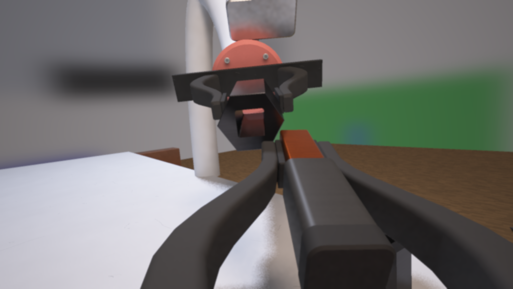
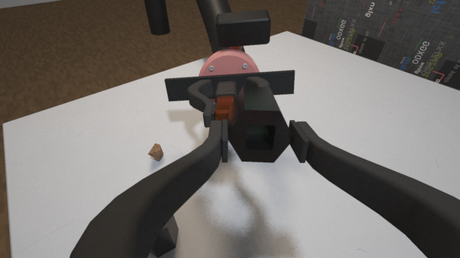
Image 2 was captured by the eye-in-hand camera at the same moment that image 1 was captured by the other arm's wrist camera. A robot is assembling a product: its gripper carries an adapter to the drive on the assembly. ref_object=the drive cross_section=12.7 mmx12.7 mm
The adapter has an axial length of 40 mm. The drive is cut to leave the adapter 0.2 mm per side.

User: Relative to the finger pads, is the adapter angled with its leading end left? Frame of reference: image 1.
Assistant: yes
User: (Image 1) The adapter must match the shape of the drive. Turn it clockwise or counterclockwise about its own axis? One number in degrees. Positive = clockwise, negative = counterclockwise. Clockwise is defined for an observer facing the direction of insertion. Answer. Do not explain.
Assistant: -5.4
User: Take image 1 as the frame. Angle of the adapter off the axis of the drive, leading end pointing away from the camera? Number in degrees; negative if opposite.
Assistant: -0.7
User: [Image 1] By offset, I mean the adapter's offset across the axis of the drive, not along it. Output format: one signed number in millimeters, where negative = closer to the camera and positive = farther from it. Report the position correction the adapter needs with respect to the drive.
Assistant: 12
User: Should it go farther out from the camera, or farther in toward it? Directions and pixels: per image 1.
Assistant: Farther out from the camera, 12 mm.
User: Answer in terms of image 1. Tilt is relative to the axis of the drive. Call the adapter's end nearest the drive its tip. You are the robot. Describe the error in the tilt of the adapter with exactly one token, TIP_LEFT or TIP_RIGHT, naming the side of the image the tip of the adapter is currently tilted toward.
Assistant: TIP_LEFT
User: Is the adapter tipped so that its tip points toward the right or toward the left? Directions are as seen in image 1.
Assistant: Its tip points toward the left.
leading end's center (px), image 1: x=250, y=123
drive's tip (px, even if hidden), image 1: x=292, y=141
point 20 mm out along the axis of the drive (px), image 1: x=286, y=127
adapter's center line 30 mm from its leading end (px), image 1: x=252, y=106
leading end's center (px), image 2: x=254, y=107
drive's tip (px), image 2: x=224, y=120
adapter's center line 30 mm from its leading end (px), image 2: x=258, y=128
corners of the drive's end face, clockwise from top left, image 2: x=215, y=113, x=232, y=112, x=233, y=126, x=217, y=127
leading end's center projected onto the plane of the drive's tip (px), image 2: x=254, y=106
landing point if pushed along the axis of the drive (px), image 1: x=250, y=125
